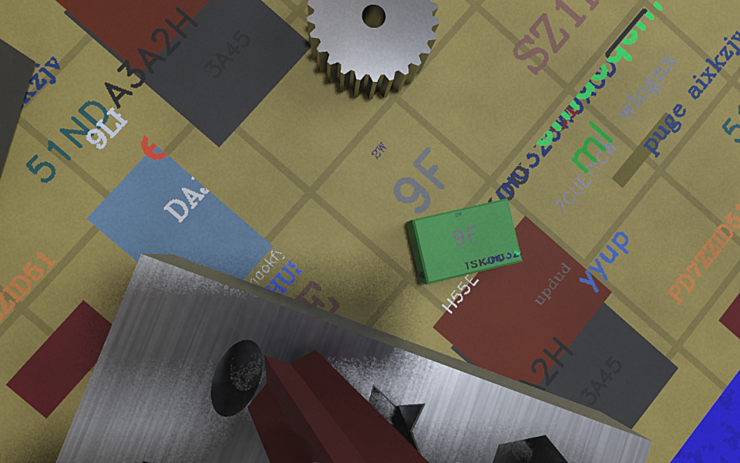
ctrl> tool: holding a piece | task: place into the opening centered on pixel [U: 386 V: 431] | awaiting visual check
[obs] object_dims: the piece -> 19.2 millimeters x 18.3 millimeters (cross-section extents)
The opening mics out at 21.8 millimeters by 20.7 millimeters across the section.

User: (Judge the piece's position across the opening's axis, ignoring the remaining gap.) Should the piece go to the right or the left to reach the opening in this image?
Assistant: The right
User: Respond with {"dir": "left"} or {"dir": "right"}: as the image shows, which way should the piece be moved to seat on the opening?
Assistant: {"dir": "right"}
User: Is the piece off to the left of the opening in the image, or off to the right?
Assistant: It's off to the left.
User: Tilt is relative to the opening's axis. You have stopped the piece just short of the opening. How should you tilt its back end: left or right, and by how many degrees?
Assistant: Left, 18°
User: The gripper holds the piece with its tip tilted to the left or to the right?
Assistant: The tip is tilted to the left.
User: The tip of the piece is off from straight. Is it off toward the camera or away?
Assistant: toward
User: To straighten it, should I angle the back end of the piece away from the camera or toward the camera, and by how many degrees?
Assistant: Toward the camera, 8 degrees
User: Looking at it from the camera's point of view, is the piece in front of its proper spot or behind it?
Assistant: front
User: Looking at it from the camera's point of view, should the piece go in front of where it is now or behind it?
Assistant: behind
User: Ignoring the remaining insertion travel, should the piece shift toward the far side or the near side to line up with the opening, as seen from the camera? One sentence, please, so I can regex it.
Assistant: It should shift toward the far side.
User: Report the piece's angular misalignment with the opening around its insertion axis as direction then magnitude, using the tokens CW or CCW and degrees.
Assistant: CCW 21
